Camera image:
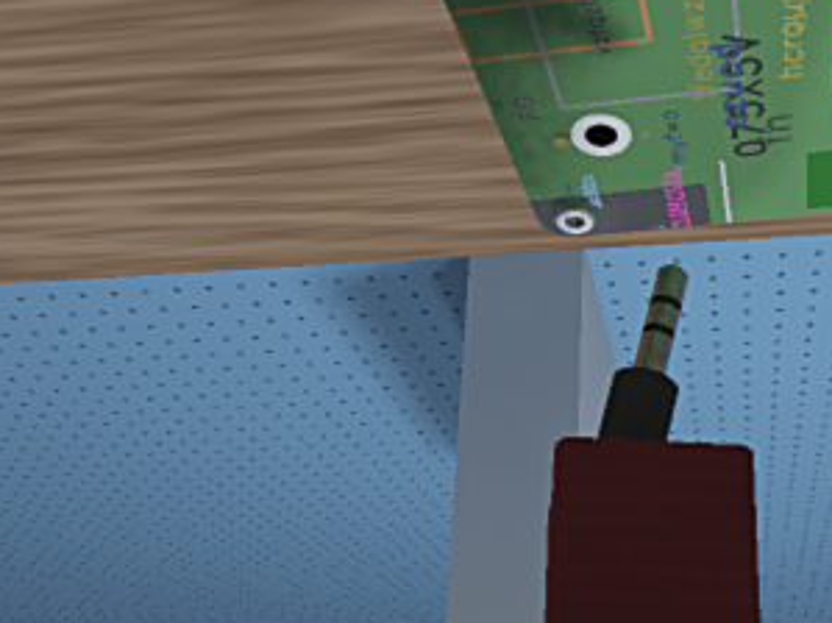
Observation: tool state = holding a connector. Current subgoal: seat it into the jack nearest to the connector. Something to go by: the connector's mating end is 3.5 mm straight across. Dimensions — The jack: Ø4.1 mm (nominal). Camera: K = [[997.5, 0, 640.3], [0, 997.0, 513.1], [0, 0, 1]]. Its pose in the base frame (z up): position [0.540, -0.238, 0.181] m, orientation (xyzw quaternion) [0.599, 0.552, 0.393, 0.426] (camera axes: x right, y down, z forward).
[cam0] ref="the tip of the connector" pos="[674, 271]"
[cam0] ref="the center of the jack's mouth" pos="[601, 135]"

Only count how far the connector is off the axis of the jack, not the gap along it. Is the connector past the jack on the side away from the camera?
No
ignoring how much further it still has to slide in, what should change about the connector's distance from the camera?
make it farther
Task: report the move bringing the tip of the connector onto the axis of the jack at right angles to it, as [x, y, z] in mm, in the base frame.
[4.4, -8.8, 0.0]
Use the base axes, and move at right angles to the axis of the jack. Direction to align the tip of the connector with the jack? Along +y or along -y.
-y
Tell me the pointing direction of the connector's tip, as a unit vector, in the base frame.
[0.04, 0.22, -0.98]
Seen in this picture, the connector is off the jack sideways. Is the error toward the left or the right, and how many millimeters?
Toward the right, 8.3 mm
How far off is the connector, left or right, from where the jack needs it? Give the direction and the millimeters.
8.3 mm right
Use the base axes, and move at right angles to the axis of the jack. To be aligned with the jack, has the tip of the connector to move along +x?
Yes
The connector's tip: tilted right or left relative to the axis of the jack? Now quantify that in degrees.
13 degrees right
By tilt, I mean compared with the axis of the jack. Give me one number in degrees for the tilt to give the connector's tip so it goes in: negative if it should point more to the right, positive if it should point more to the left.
+13°
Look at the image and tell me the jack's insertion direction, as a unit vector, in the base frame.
[0.00, 0.00, -1.00]
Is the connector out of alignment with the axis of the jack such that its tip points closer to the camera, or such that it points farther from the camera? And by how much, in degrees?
1 degree farther
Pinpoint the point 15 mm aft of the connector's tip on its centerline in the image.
[643, 392]
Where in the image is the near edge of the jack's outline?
[600, 123]
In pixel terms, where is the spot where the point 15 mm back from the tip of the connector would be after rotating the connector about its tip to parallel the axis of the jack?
[675, 396]
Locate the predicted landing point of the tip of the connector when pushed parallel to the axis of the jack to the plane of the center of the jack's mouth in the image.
[672, 105]
